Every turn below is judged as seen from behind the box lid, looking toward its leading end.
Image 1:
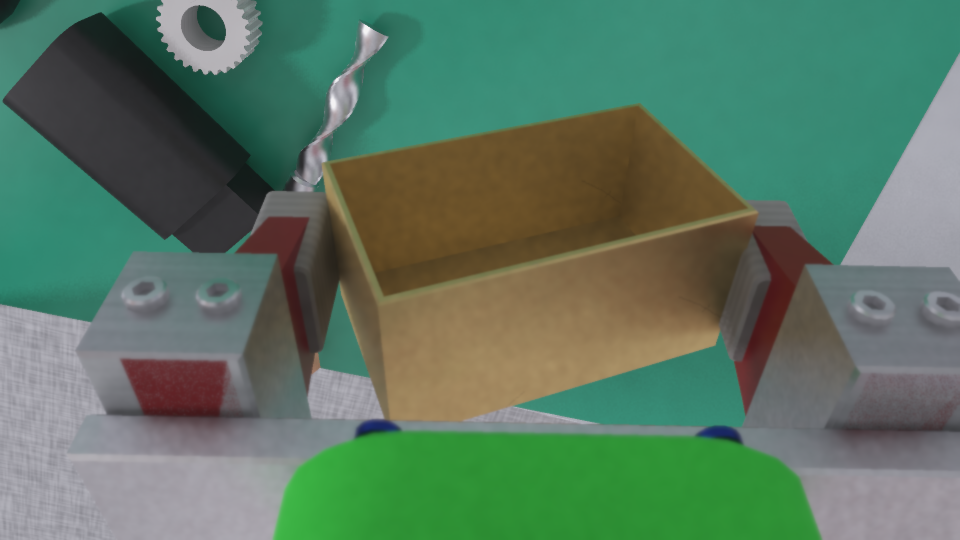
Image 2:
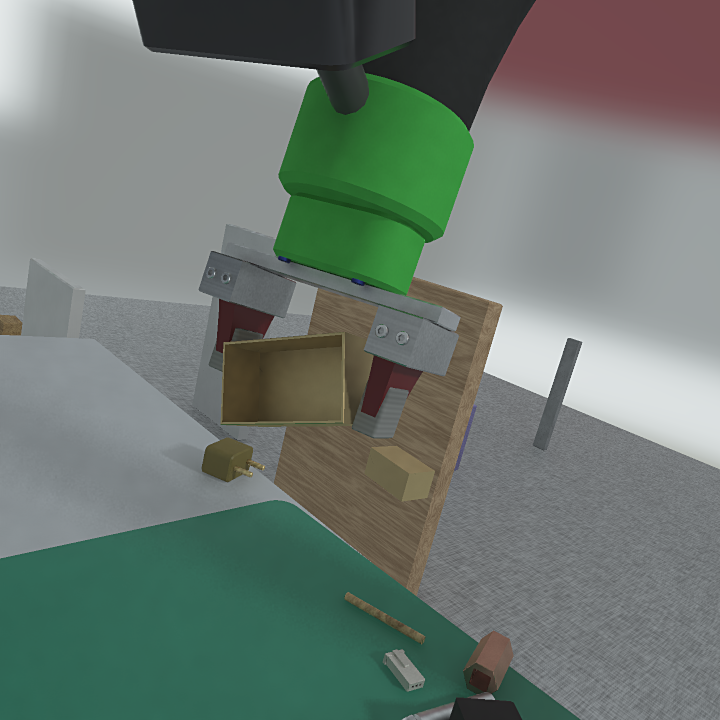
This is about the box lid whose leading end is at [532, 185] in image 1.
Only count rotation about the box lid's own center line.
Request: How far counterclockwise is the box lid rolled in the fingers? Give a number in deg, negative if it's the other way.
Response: -22
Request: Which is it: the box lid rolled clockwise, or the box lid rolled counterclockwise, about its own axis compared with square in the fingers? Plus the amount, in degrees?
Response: 22° clockwise
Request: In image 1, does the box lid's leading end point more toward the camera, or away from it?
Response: toward
